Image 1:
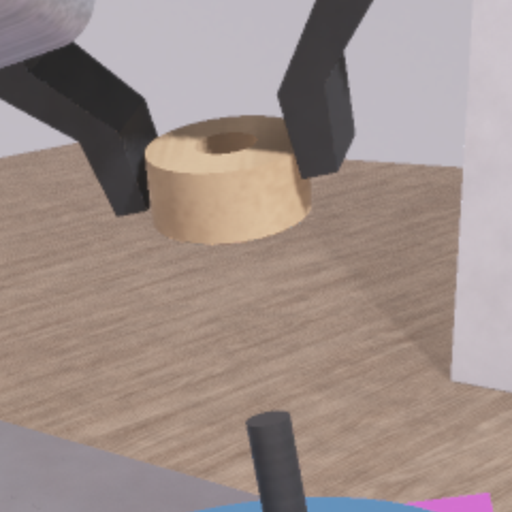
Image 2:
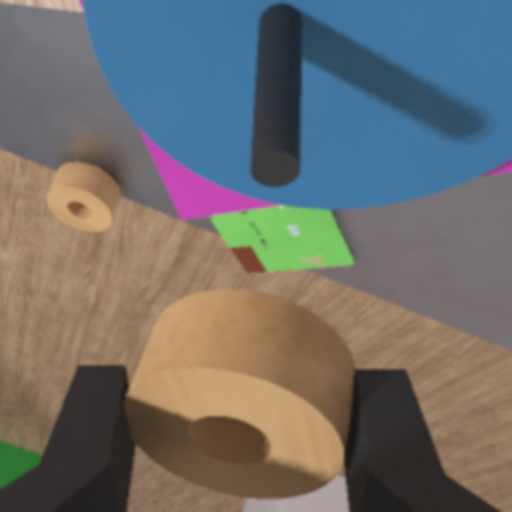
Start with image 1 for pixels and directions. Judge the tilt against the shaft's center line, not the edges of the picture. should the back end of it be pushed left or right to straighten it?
left
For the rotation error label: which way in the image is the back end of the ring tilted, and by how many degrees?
Right, 5°
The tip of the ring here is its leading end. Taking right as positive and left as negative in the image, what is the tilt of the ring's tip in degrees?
-5°
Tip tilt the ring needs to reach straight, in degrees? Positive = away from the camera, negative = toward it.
-13°
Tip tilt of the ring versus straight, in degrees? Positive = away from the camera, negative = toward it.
+13°
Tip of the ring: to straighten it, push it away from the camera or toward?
Toward
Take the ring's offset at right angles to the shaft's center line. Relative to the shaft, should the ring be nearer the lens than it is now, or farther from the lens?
Farther
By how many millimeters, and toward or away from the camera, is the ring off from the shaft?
7 mm toward the camera.
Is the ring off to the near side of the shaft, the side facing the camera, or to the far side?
near
